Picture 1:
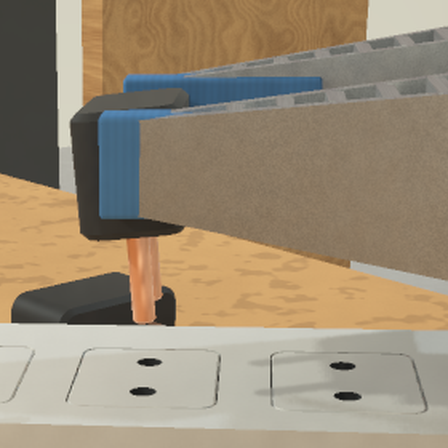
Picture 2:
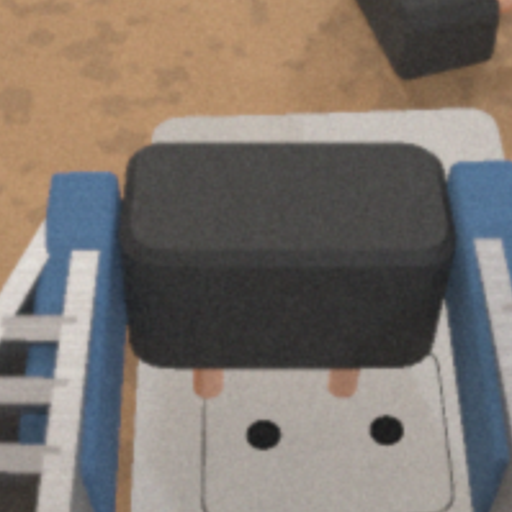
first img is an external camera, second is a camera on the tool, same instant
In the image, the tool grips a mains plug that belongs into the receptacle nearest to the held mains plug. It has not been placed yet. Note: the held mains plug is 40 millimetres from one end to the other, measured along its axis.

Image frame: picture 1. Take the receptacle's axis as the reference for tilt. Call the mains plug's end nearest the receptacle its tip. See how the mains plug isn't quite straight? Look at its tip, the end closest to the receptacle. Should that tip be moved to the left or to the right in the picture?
Left
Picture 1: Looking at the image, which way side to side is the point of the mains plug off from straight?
Right
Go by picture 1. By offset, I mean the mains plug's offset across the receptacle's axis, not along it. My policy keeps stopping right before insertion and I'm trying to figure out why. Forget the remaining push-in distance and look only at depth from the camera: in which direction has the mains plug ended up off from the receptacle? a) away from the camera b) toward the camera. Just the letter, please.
b
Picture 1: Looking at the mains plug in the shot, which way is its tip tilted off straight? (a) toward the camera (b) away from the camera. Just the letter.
a
